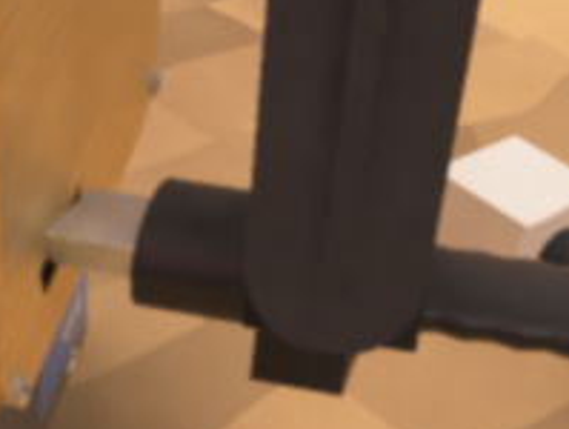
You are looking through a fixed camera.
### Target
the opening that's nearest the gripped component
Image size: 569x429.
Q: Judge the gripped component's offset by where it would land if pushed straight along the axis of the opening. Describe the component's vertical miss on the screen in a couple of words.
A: Too far up
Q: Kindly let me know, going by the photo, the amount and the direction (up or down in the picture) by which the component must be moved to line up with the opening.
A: Down, 2.2 mm
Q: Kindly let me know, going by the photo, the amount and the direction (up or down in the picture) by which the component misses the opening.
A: Up, 2.2 mm
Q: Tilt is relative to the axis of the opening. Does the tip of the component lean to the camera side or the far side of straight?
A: It leans to the far side, by 3°.
